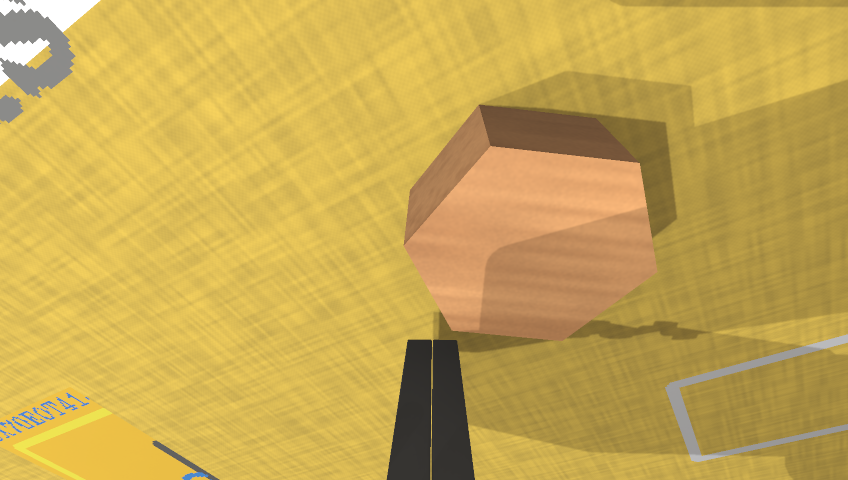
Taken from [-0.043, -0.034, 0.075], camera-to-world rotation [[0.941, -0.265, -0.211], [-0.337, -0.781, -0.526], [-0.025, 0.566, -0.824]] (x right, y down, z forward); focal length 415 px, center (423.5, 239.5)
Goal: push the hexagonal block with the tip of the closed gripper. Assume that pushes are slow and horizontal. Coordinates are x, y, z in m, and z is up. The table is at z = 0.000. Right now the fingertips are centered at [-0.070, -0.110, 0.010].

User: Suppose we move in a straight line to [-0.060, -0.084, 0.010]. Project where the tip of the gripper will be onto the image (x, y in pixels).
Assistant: [437, 275]

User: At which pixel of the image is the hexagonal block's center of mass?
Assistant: [522, 227]

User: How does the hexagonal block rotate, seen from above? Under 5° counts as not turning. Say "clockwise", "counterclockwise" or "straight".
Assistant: clockwise

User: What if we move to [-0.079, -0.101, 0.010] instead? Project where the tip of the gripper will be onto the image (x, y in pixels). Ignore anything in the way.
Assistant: [384, 349]

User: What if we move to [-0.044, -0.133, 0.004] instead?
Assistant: [552, 380]
